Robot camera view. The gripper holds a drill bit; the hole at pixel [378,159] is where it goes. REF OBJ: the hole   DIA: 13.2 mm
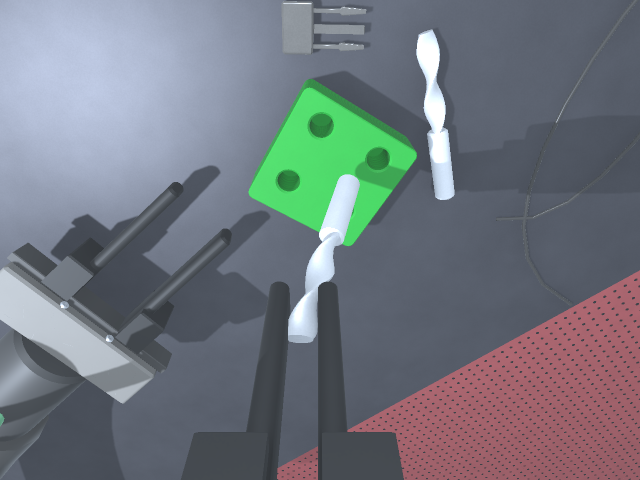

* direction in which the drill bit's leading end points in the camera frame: [0.24, -0.67, 0.70]
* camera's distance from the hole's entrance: 23.9 cm
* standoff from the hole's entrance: 14 mm
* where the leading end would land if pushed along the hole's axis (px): (347, 172)

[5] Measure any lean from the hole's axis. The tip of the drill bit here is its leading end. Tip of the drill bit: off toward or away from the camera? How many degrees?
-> Toward, 10°

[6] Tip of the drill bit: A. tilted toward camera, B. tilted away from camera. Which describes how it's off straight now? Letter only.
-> A

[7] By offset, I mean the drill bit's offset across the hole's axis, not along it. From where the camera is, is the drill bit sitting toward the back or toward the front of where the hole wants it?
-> back

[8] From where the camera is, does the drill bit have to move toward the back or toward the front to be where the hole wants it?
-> front

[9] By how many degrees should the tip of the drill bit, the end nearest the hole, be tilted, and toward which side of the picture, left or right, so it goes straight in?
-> 18° to the left

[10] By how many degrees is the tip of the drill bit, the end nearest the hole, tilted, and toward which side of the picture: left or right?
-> 18° to the right
